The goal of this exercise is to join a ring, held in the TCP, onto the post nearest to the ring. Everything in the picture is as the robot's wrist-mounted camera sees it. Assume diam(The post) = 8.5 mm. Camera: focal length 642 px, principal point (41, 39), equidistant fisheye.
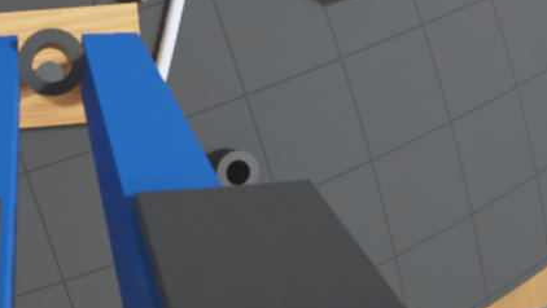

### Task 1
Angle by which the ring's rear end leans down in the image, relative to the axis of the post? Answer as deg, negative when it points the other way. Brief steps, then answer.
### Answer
Bottom at (50, 66)
10 mm back along its center line: (51, 63)
If it were straight, that would be at (51, 63)
The difference has a component of 0.0 px up in the image
At about 4.32 px/mm, that's 0.0 / 4.32 = 0.0 mm
Its rear end leans asin(0.0 / 10) = 0° that way
Final answer: 0

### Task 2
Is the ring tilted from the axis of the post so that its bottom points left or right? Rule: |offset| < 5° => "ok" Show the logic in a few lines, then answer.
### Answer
Bottom at (50, 66)
10 mm back along its center line: (51, 63)
If it were straight, that would be at (51, 63)
The difference has a component of 0.0 px right
At about 4.34 px/mm, that's 0.0 / 4.34 = 0.0 mm
Its rear end leans asin(0.0 / 10) = 0° that way
Final answer: ok

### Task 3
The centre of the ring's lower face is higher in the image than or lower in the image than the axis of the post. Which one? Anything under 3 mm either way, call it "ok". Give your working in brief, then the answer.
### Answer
Bottom at (50, 66), post at (49, 75)
Gap along the axis ≈ 33.6 mm
Pushed straight on, it lands at (47, 73)
Its miss has a component of 1.6 px up in the image
Scale that way ≈ 3.34 px/mm
Offset = 1.6 / 3.34 = 0.5 mm
Final answer: ok

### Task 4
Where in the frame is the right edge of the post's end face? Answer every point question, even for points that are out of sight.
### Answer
(63, 75)

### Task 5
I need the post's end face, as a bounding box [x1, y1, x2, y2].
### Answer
[35, 60, 63, 89]

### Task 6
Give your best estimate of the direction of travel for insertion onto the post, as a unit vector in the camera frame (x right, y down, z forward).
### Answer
[-0.01, 0.10, 0.99]

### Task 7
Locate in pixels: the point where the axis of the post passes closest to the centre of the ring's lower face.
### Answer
(52, 68)
